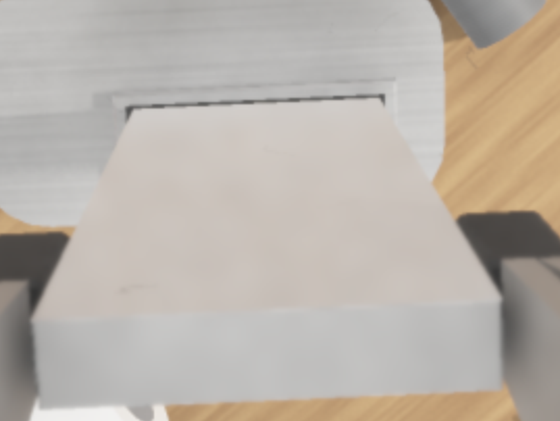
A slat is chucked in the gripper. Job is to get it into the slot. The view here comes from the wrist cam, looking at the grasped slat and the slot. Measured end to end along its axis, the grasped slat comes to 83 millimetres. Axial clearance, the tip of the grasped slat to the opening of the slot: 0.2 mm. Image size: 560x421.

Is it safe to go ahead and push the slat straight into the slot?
Yes. It's lined up and straight, so guide it straight in.
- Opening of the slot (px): (256, 131)
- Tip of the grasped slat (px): (257, 128)
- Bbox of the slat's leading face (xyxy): [133, 97, 380, 158]
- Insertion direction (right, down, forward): [0.00, -0.21, 0.98]
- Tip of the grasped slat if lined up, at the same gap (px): (256, 132)
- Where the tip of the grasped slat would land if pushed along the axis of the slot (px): (257, 127)
